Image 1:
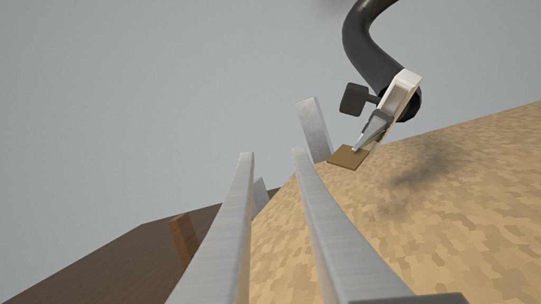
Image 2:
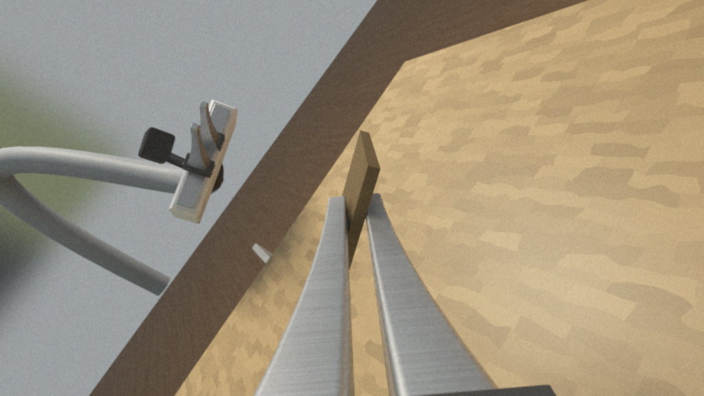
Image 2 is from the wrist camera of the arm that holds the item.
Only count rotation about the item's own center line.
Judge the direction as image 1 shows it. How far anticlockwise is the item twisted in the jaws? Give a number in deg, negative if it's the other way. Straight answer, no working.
20
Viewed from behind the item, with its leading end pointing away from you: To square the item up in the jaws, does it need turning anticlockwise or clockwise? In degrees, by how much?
20° anticlockwise
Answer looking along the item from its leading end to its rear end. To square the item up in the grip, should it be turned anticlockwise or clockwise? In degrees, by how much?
20° clockwise
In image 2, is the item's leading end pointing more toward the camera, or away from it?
away
